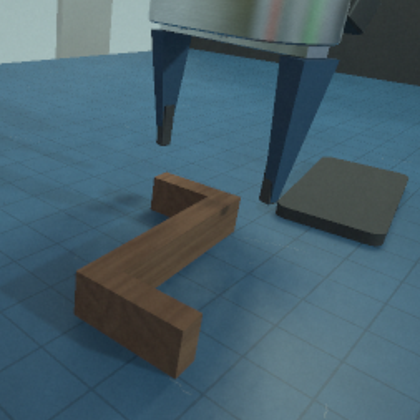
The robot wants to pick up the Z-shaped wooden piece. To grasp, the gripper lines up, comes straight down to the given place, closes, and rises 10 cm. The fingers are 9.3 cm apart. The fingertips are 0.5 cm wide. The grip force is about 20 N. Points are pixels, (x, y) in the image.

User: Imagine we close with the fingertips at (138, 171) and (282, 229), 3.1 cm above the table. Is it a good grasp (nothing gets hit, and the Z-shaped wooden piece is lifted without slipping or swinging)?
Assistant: No.
